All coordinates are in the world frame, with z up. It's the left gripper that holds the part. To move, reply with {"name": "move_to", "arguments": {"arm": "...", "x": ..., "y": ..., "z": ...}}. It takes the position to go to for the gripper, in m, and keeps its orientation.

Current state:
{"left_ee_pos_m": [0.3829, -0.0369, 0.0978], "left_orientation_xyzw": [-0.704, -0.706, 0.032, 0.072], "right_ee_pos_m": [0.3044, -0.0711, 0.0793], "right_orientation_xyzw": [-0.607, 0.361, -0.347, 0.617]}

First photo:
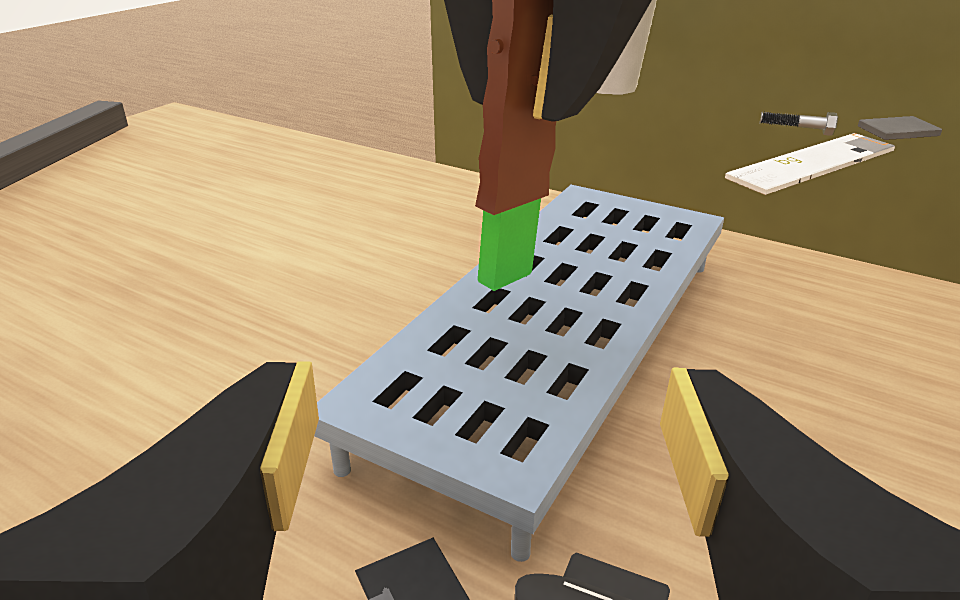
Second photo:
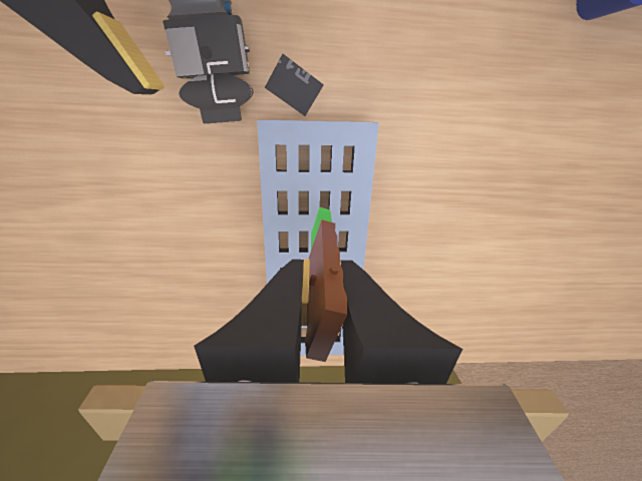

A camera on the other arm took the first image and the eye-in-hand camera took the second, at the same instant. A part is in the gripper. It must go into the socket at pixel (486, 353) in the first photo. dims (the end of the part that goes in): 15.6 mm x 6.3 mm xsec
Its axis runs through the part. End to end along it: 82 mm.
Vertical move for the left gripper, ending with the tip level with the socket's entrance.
{"name": "move_to", "arguments": {"arm": "left", "x": 0.3829, "y": -0.0369, "z": 0.0711}}
